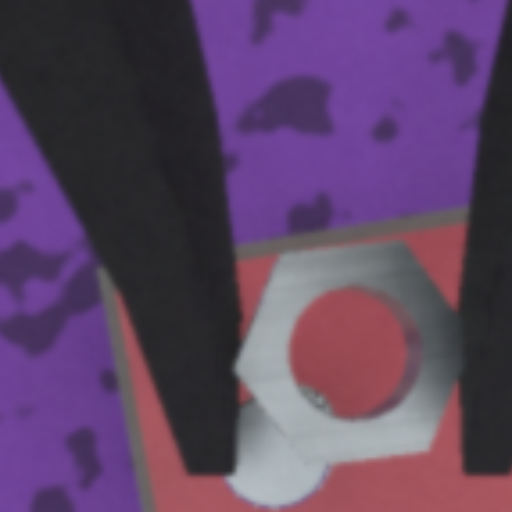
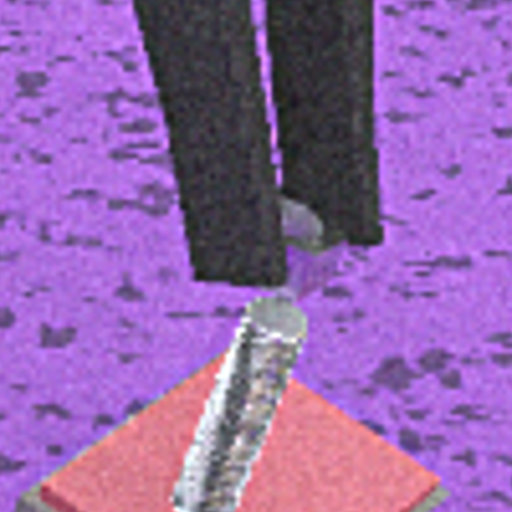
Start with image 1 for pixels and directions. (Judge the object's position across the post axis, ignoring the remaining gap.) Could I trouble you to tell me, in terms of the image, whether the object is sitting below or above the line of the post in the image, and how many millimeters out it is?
Above, 10 mm
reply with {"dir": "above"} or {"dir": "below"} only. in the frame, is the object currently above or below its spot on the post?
{"dir": "above"}
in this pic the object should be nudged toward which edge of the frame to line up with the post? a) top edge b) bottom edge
b
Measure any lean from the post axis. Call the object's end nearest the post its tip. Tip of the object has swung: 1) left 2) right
1
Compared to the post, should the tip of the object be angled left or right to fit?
Right.
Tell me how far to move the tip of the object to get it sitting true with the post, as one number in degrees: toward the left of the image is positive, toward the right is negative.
-6°
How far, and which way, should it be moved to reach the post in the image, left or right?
7 mm left
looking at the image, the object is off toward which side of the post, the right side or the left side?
the right side
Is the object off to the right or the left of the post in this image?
The right
